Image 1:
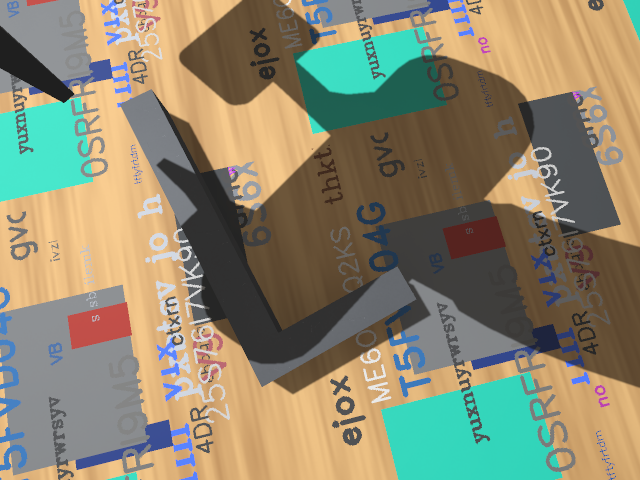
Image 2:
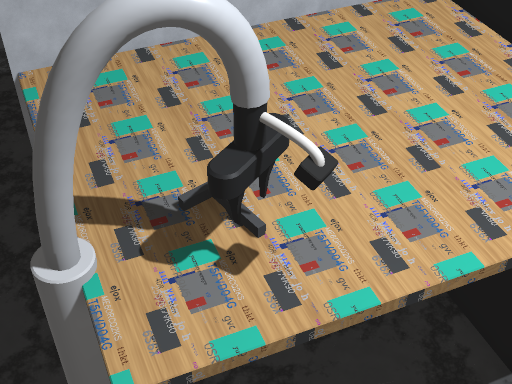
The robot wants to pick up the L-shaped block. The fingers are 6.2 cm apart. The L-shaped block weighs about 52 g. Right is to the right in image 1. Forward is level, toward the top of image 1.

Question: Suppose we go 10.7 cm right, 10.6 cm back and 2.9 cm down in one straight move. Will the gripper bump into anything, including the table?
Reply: No.
